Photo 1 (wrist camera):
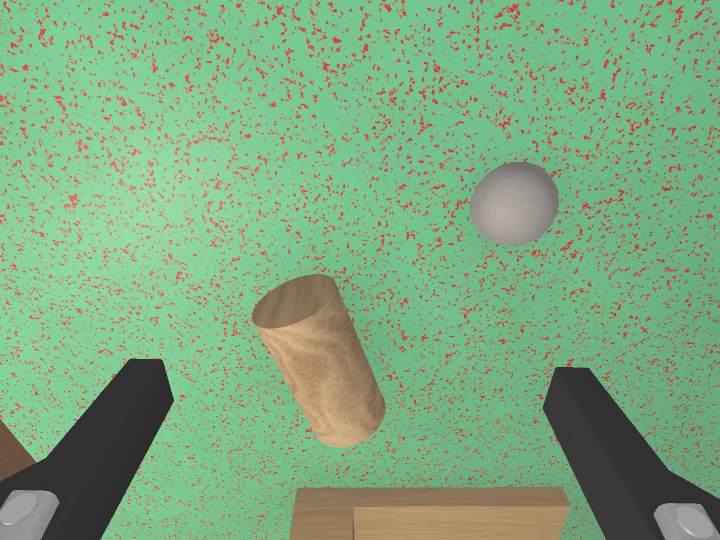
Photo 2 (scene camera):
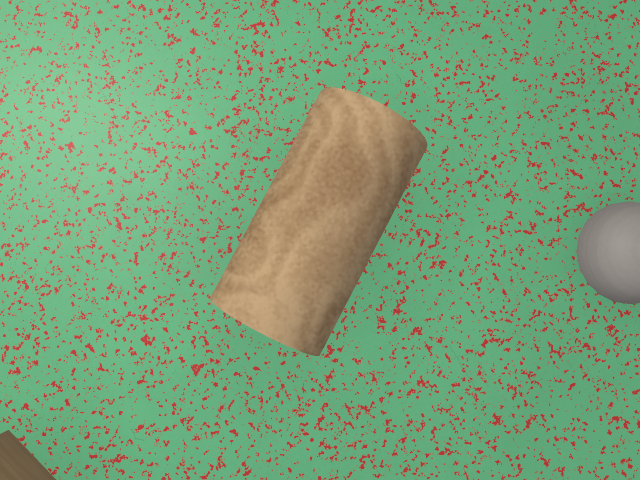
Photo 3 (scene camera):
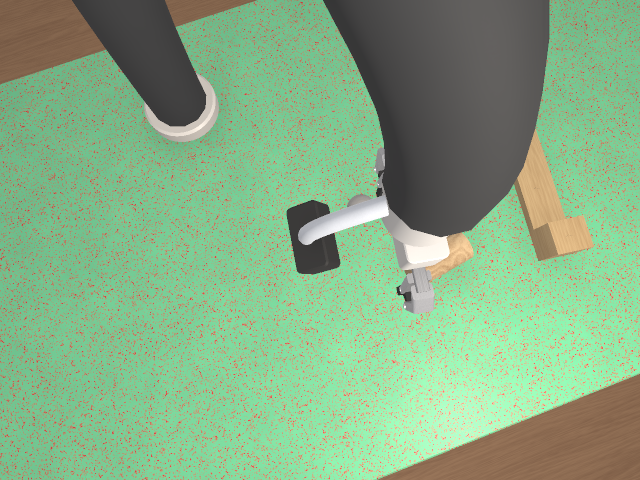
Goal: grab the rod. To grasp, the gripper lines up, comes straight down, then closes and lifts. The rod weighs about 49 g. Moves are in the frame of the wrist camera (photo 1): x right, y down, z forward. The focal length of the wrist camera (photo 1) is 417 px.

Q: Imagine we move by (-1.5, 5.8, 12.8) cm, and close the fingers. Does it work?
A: No

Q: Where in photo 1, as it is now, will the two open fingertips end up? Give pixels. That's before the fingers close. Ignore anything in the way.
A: (249, 425) and (415, 428)

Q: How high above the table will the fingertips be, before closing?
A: 1.0 cm
